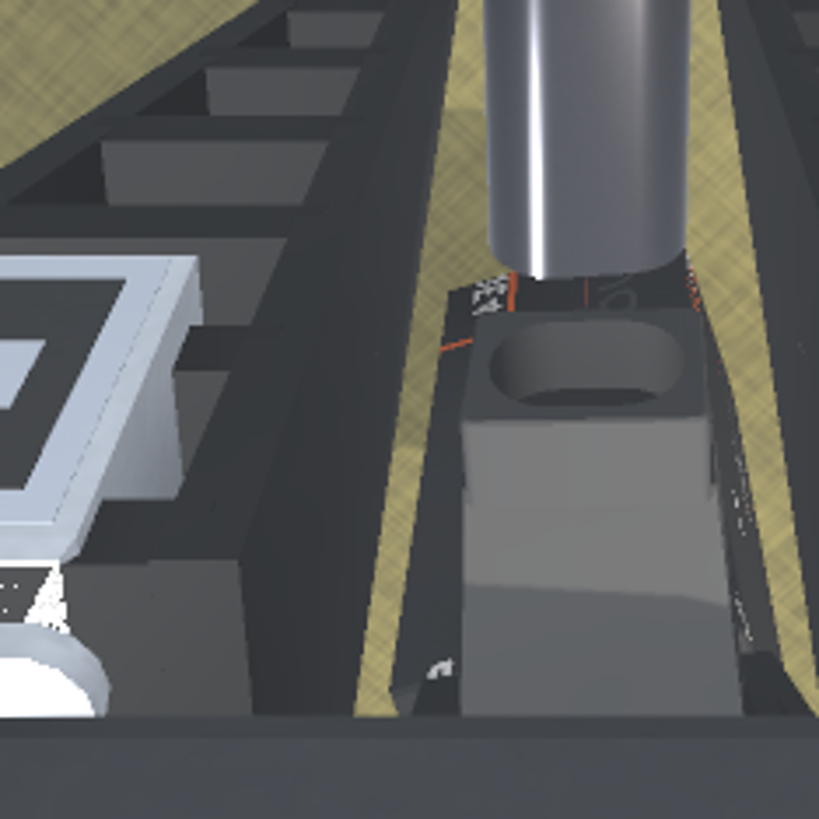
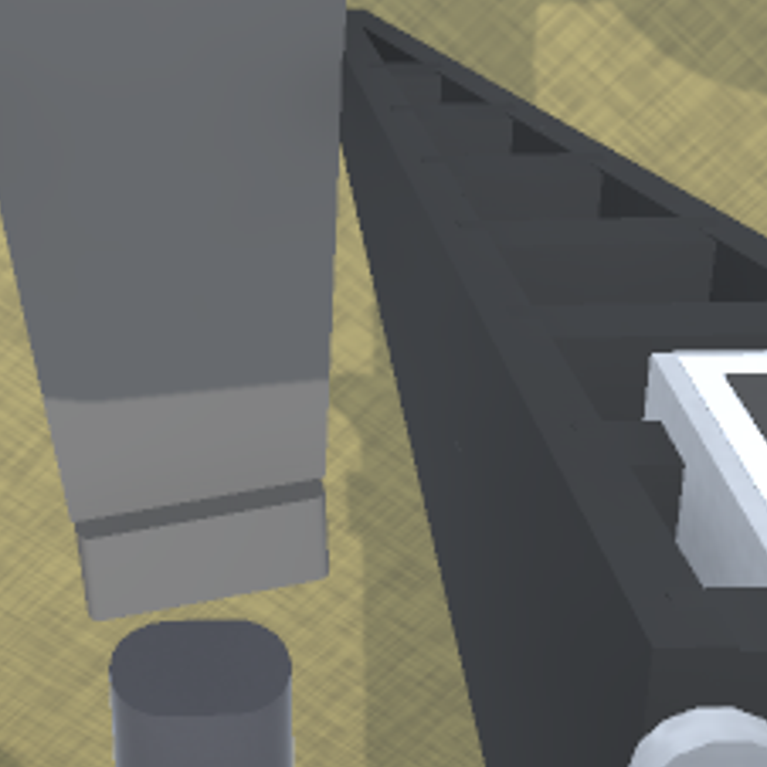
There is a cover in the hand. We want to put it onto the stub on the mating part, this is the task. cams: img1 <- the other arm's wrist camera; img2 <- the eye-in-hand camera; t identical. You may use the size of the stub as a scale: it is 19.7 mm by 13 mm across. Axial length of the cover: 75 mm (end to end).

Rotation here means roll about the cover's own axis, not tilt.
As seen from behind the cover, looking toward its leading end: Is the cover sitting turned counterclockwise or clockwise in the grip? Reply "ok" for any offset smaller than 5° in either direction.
counterclockwise
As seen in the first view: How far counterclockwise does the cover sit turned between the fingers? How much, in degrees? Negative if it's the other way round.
-9
